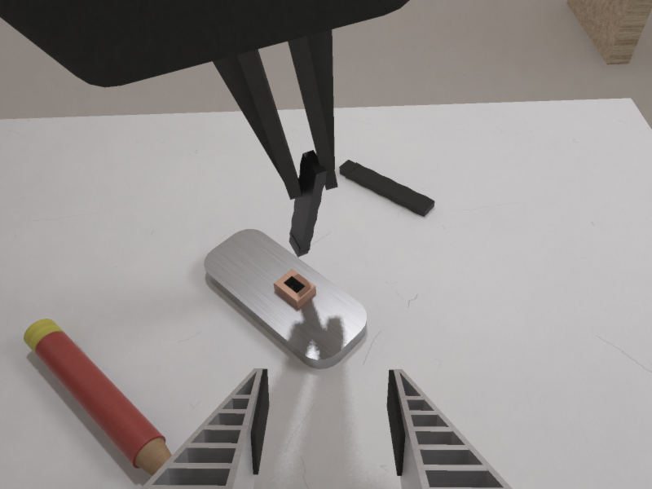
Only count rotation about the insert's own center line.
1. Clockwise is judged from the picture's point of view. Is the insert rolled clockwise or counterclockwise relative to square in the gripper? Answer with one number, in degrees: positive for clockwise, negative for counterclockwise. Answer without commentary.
-16

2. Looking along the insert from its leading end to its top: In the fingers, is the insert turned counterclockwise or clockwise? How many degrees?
Clockwise, 16 degrees
